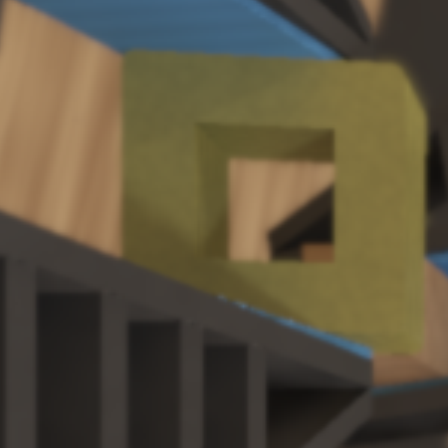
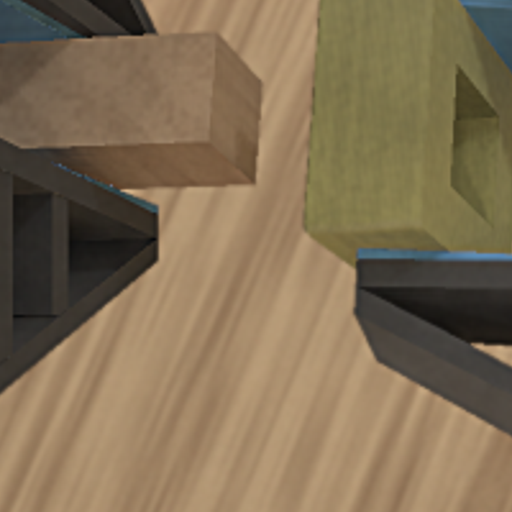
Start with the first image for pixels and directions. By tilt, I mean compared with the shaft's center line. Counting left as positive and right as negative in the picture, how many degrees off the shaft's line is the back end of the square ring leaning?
-6°
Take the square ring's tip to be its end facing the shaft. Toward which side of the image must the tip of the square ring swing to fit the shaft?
Right
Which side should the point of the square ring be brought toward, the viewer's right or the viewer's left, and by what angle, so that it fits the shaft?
The viewer's right, 6°
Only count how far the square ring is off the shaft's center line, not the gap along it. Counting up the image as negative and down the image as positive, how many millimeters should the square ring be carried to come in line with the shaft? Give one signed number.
+3.1 mm
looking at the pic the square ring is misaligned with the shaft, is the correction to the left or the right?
to the right
